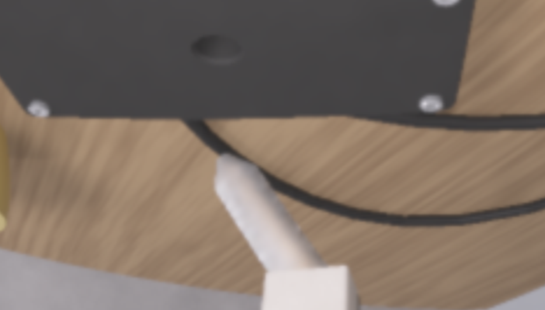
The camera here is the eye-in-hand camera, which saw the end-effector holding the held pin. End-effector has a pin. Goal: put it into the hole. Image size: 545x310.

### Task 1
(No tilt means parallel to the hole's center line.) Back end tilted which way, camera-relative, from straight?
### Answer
Toward the camera.
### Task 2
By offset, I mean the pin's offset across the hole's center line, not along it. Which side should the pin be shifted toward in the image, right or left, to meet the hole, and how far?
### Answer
Left, 2 mm
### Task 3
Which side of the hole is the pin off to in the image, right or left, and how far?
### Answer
Right, 2 mm
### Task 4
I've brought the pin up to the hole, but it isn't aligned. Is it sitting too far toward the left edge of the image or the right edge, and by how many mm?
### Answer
The right edge, 2 mm
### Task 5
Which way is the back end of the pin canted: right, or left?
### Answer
It's canted right.
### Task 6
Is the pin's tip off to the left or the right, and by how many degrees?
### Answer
The left, 30°
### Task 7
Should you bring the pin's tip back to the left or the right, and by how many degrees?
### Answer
The right, 30°
